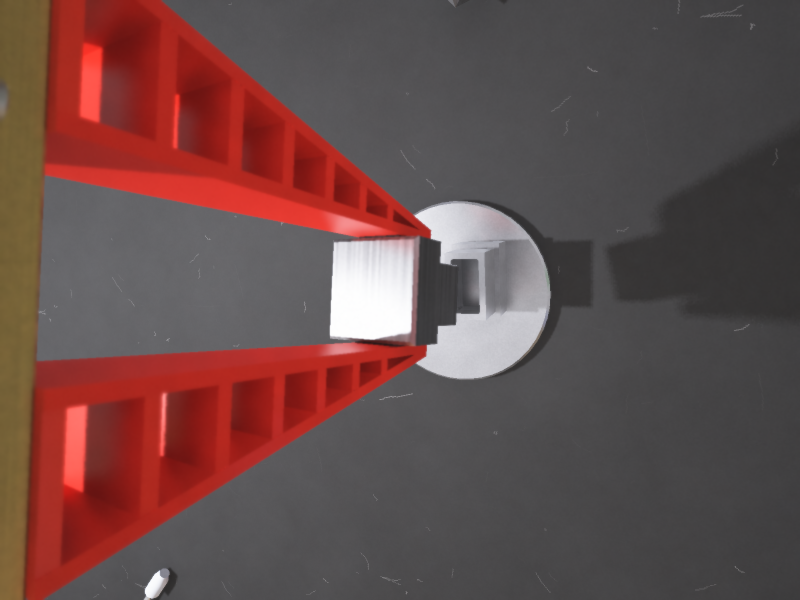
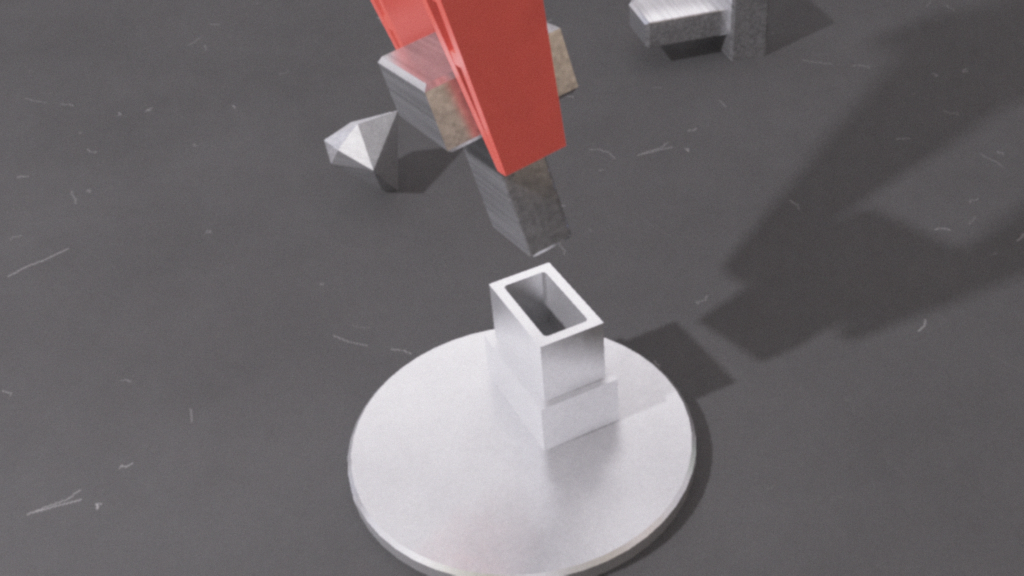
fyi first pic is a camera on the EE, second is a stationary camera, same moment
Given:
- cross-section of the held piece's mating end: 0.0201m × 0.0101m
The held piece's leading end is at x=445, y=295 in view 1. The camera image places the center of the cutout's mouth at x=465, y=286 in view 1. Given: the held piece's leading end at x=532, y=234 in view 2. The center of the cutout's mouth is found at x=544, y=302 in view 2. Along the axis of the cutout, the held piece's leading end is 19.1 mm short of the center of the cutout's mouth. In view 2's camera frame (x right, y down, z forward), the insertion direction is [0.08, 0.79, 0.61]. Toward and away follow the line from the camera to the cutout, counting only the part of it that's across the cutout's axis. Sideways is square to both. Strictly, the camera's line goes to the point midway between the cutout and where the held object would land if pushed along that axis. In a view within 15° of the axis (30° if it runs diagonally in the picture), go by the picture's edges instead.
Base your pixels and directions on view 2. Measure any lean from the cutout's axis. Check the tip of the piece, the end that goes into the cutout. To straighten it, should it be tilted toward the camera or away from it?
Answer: Away from it
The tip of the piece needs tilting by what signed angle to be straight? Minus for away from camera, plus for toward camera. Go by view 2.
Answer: -7°
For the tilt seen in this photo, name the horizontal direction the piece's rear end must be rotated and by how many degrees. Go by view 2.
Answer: Right, 13°
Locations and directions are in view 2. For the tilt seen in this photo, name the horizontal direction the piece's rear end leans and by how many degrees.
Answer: Left, 13°
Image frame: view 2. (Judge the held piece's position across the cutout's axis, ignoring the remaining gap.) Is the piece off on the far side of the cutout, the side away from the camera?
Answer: No
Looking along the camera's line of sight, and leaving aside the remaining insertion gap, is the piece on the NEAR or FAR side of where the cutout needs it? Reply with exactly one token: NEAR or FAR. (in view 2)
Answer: NEAR
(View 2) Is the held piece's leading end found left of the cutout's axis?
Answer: Yes
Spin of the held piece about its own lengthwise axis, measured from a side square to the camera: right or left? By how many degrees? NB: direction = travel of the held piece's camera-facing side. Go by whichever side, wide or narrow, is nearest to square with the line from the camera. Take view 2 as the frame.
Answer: 16 degrees right
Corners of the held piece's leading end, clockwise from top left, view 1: x=435, y=268, x=457, y=268, x=455, y=323, x=433, y=321
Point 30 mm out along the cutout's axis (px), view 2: x=535, y=188
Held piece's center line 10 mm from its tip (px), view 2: x=518, y=193
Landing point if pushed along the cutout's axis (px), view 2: x=538, y=305
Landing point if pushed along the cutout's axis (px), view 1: x=461, y=286
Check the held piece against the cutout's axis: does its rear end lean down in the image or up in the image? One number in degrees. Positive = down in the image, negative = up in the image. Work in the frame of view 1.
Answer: -15
